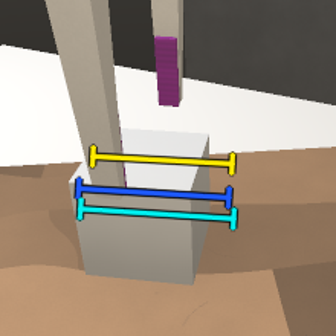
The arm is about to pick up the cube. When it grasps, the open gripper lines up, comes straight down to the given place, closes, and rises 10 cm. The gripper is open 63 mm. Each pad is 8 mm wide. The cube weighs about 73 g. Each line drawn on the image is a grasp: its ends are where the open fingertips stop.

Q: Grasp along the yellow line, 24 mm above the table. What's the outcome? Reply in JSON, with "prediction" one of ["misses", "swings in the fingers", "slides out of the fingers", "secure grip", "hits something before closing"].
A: {"prediction": "misses"}
